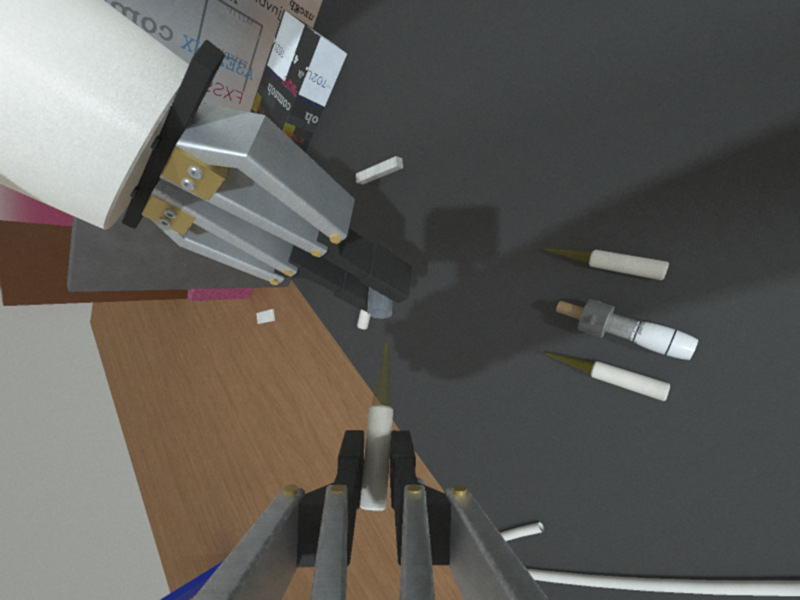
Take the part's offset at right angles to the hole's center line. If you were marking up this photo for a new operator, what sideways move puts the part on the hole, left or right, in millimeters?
Left, 4.5 mm
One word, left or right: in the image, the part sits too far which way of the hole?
right
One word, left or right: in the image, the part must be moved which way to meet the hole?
left
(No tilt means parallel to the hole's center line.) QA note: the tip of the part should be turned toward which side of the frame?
Left
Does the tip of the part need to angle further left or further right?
Further left
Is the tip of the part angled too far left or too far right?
Too far right
